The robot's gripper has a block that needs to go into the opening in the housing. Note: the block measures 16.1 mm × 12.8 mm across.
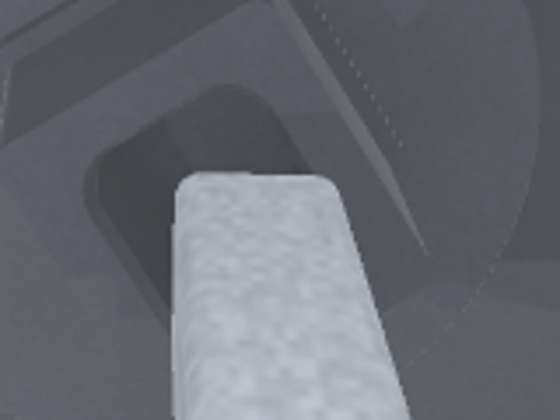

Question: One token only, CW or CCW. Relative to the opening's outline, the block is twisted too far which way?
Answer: CW
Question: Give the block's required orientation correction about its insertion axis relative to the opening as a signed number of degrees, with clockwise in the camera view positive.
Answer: -32°
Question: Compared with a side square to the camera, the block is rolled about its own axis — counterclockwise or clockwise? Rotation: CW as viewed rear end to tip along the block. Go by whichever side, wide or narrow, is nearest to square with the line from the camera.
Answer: Clockwise
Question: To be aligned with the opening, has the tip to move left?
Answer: Yes
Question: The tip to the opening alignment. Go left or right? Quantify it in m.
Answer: Left, 0.002 m
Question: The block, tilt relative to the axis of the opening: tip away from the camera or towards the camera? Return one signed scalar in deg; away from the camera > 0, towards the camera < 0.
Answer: 5
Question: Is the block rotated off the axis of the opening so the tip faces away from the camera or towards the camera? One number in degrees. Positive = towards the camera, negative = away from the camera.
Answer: -5
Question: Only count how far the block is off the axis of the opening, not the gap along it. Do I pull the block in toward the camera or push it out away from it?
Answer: Push it out away from the camera, 1 mm.
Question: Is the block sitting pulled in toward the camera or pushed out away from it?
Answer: Pulled in toward the camera, 1 mm.
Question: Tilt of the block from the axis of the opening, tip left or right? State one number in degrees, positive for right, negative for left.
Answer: 2
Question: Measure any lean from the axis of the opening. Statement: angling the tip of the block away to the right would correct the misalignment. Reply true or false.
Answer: false
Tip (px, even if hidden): [254, 271]
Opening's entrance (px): [217, 218]
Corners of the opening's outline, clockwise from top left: [77, 176], [241, 79], [354, 260], [194, 354]
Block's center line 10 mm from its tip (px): [270, 367]
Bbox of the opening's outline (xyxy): [77, 79, 354, 354]
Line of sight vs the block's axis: 34°
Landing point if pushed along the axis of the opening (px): [241, 205]
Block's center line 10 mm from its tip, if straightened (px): [277, 379]
